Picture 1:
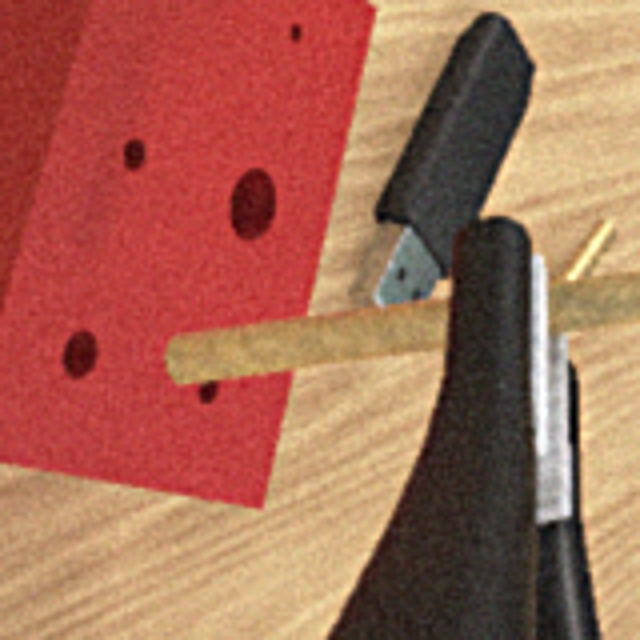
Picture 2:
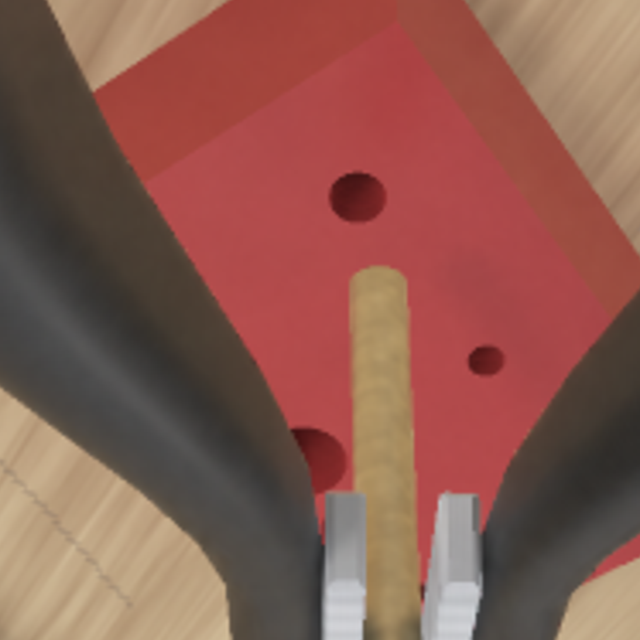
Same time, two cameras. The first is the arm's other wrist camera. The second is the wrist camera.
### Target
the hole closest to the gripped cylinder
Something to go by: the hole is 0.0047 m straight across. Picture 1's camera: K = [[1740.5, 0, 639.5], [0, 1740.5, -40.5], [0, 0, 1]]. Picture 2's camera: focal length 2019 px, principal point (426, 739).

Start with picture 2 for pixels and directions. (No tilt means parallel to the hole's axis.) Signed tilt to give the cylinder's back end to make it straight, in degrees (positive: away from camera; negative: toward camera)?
-17°

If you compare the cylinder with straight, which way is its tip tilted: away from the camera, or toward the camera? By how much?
Toward the camera, 17 degrees

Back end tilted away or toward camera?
away

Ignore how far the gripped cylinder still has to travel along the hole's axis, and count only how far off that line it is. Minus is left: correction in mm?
-1 mm
